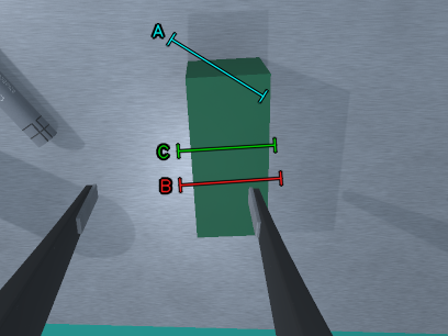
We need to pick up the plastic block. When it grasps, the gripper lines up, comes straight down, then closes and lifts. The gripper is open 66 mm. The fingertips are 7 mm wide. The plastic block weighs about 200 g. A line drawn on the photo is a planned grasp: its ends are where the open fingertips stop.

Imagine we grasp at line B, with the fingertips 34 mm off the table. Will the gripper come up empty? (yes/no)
no
